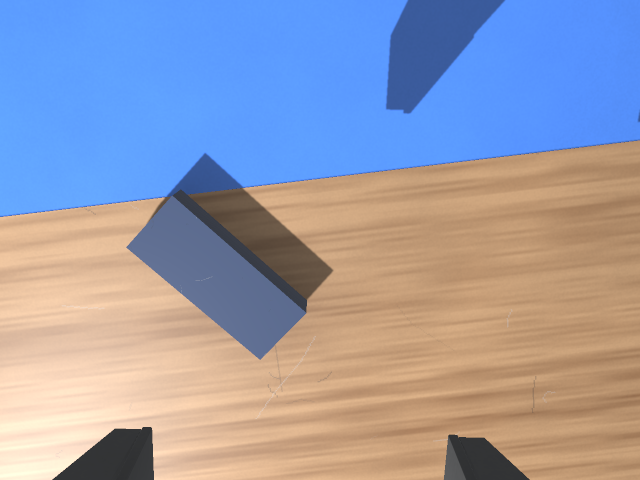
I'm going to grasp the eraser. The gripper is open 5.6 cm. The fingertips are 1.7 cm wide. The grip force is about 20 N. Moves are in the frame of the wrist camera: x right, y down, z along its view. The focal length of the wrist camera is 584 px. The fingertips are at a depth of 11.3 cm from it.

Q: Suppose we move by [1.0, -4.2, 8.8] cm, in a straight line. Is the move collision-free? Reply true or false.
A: false

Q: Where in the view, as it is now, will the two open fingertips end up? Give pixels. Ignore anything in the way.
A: [256, 244] and [419, 249]

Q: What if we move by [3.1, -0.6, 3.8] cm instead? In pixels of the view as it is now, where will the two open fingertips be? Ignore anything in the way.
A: [315, 386] and [530, 392]
